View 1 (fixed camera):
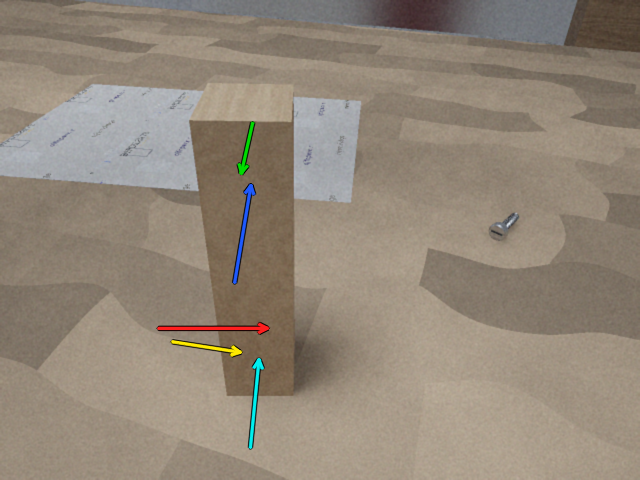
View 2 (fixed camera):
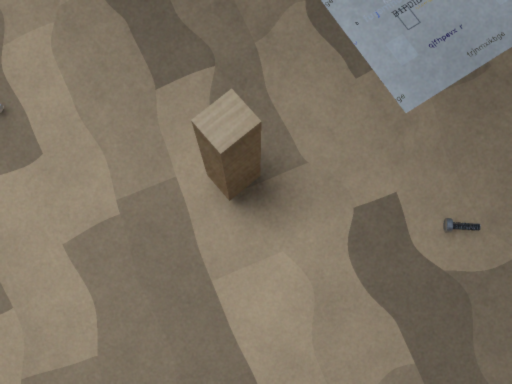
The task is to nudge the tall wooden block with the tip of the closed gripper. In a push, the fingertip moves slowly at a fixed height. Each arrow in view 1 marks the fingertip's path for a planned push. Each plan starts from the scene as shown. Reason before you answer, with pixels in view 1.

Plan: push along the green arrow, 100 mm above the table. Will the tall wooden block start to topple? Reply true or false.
Center of mass: [256, 259]
Path: [252, 123] to [241, 173]
The push is 100 mm up, and the edge of the base is 17 mm past the center of mass.
Tipping takes table friction over about 0.2, and most tables have more.
Answer: true

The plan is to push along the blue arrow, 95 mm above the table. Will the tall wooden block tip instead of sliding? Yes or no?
Center of mass: [256, 259]
Path: [234, 282] to [250, 185]
The push is 95 mm up, and the edge of the base is 16 mm past the center of mass.
Tipping takes table friction over about 0.2, and most tables have more.
Answer: Yes
